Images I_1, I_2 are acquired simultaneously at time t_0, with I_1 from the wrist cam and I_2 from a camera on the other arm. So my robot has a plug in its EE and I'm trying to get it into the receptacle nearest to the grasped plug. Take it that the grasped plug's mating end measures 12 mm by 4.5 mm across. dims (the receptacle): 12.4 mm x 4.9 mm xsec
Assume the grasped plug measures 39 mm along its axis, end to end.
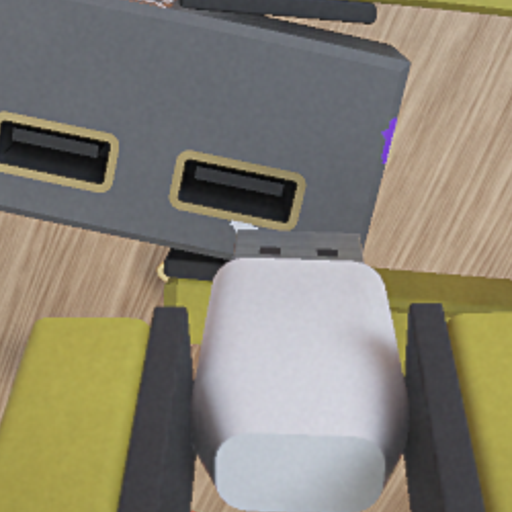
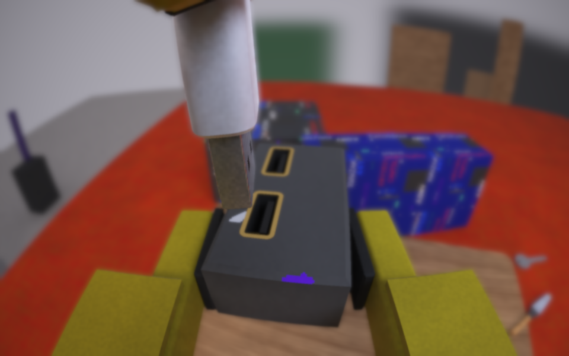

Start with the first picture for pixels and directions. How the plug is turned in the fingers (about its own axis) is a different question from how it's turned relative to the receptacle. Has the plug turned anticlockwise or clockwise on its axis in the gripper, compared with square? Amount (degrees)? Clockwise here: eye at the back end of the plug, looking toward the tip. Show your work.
Across its tip, its midline runs from (236, 249) to (358, 254)
Square in the fingers, that would run from (236, 252) to (358, 251)
So it's rolled about 3° clockwise
=> 3° clockwise
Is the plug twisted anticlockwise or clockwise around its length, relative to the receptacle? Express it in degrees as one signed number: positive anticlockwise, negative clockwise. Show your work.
Across its tip, its midline runs from (236, 249) to (358, 254)
Matched to the receptacle, that would run from (237, 239) to (356, 264)
So it's rolled about 11° anticlockwise
=> 11
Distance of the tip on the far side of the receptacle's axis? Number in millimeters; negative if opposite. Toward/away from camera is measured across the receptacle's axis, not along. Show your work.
The first picture: tip at (297, 251), receptacle at (237, 191)
The second picture: tip at (240, 186), receptacle at (262, 212)
Let g be the gap along the axis, d the offset away from the first picture's camera, and s the offset to the right in the first picture
s ≈ 5.8 mm
In the first picture it looks 5.7 mm out along the axis: 0.27 g + 0.96 d - 0.1 s = 5.7
In the second picture it looks 4.5 mm out along the axis: 0.75 g - 0.02 d - 0.66 s = 4.5
Solving: g = 11.2 mm, d = 3.4 mm
=> 3.4
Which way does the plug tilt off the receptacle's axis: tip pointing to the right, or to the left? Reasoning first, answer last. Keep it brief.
Tip at (297, 251)
30 mm back along its center line: (299, 407)
If it were straight, that would be at (317, 389)
The difference has a component of 18.9 px to the left
At about 14.23 px/mm, that's 18.9 / 14.23 = 1.3 mm
Its back end leans asin(1.3 / 30) = 2° that way, so its tip points to the right
=> Right
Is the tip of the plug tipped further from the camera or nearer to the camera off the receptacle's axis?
Nearer
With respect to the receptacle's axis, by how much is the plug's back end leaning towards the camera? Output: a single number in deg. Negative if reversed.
-3
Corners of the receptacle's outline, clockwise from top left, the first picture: (185, 157), (298, 181), (288, 224), (176, 200)
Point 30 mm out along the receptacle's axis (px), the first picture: (233, 291)
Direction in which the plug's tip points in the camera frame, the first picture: [0.01, -0.30, 0.95]
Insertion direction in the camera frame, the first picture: [-0.04, -0.26, 0.97]
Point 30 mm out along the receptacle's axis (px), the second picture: (253, 61)
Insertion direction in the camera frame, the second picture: [0.01, 0.82, 0.57]
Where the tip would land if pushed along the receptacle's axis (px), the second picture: (246, 234)
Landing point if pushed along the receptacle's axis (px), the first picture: (292, 218)
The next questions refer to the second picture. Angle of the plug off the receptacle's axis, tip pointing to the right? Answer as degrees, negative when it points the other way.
2
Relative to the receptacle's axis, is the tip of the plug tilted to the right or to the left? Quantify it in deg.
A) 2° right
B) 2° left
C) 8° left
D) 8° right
A
